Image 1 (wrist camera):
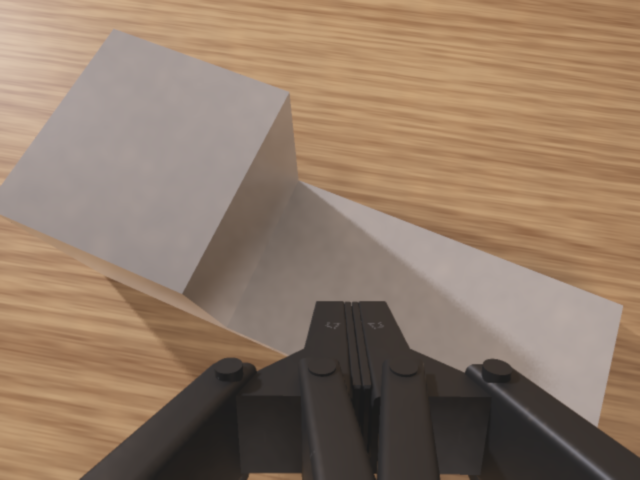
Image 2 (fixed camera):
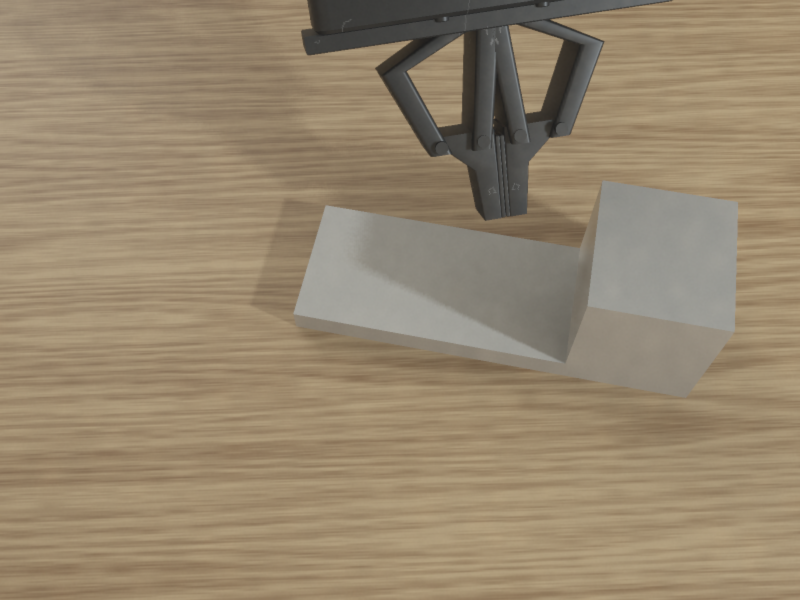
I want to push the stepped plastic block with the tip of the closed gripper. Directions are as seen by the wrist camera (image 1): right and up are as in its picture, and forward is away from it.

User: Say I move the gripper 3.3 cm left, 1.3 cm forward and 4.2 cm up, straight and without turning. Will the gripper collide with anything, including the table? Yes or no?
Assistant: Yes
